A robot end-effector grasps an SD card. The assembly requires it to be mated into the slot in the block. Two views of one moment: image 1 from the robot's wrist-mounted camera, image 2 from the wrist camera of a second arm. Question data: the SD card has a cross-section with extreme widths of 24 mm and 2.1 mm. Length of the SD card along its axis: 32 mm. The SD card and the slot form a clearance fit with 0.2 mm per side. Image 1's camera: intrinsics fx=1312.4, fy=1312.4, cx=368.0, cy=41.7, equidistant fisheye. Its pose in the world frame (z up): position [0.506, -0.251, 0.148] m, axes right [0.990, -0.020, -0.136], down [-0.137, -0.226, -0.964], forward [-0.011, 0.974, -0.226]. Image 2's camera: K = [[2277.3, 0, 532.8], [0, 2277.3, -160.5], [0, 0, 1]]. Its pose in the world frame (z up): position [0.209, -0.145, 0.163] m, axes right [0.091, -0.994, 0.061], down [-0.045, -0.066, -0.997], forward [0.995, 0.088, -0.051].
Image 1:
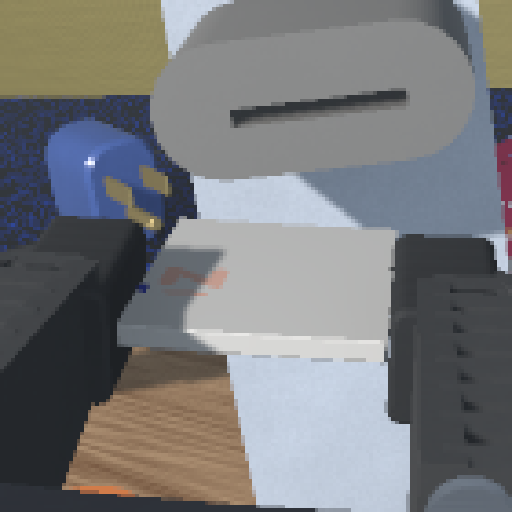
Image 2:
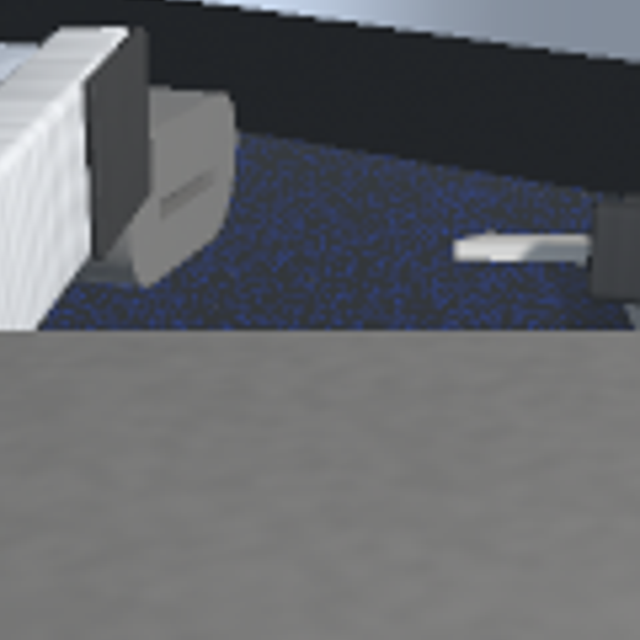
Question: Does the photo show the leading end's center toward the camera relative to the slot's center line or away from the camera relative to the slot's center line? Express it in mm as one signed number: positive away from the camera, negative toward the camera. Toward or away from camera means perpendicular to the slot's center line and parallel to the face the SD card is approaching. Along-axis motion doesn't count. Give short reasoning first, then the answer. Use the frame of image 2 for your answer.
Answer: Image 2: leading end at (471, 245), slot at (189, 191)
Image 1: leading end at (287, 232), slot at (318, 108)
Let g be the gap along the axis, d the offset away from image 2's camera, and s the offset downward in image 2
s ≈ 3.4 mm
In image 2 it looks 35.9 mm out along the axis: 0.96 g + 0.28 d = 35.9
In image 1 it looks 0.1 mm across the axis (right is positive): 0.99 d + 0.16 s = 0.1
Solving: g = 37.5 mm, d = -0.4 mm
Final answer: -0.4
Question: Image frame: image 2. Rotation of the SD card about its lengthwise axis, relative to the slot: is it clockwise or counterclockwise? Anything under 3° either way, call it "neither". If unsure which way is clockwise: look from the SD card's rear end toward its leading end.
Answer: clockwise
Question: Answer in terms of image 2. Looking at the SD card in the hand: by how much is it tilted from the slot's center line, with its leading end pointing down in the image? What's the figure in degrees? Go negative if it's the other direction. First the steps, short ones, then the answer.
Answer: Leading end at (471, 245)
10 mm back along its center line: (550, 247)
If it were straight, that would be at (549, 252)
The difference has a component of 5.1 px up in the image
At about 8.08 px/mm, that's 5.1 / 8.08 = 0.6 mm
Its rear end leans asin(0.6 / 10) = 3° that way, so its leading end points down in the image
Final answer: +3
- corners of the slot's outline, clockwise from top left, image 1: (229, 110), (406, 88), (408, 106), (232, 127)
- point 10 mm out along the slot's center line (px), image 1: (313, 130)
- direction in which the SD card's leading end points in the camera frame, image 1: [0.04, -0.17, 0.98]
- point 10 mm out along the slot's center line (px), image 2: (264, 198)
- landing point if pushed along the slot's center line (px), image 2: (184, 218)
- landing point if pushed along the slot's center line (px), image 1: (313, 131)
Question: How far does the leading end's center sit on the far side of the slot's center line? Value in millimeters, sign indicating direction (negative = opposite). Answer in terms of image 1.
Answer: +3.4
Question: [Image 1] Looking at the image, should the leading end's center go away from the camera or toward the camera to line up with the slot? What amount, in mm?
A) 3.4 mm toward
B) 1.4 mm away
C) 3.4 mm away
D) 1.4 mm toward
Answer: A
